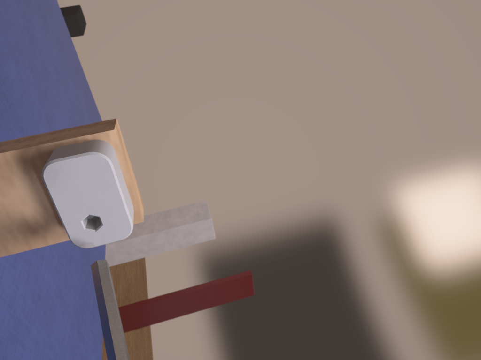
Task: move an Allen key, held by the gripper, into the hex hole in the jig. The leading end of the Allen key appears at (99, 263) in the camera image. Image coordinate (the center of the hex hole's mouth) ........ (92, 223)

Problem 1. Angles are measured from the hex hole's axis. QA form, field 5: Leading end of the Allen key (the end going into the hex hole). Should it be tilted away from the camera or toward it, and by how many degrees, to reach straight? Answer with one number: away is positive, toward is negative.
14°
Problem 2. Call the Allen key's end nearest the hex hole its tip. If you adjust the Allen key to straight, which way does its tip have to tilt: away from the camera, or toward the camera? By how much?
Away from the camera, 14 degrees
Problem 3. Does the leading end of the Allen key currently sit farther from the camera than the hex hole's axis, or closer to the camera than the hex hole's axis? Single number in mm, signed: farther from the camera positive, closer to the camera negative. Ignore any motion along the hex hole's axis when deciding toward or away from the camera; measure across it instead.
+9.9
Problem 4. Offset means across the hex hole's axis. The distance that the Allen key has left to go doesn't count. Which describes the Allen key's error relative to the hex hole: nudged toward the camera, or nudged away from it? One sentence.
It's nudged away from the camera.
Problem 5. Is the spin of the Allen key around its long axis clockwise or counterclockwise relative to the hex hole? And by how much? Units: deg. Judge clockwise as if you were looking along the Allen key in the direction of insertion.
1 deg counterclockwise
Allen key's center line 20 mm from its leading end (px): (108, 310)
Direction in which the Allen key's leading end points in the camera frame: [-0.41, -0.65, 0.64]
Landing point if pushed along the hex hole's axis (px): (102, 245)
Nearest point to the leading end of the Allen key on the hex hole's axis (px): (88, 240)
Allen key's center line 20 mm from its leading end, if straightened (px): (93, 302)
